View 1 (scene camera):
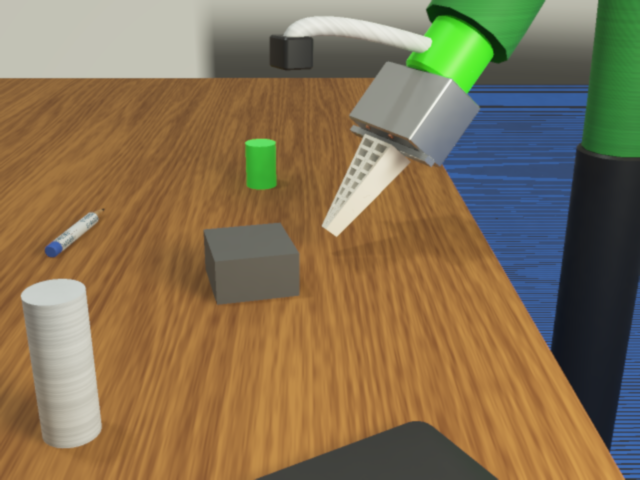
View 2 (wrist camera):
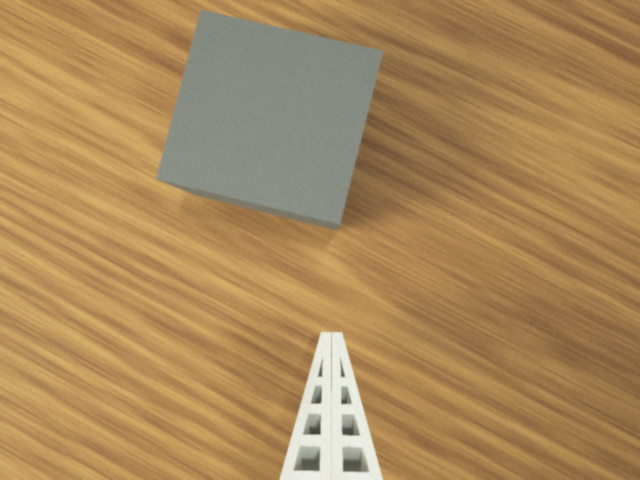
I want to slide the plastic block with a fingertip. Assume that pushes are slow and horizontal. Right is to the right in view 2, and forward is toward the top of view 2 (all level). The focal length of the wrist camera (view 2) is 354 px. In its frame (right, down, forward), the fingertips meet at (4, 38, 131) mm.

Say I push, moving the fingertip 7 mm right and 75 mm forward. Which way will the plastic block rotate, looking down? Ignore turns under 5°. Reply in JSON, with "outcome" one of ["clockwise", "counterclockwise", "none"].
{"outcome": "counterclockwise"}

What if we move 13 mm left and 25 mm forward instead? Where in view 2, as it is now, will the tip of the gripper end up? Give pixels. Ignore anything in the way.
(296, 275)
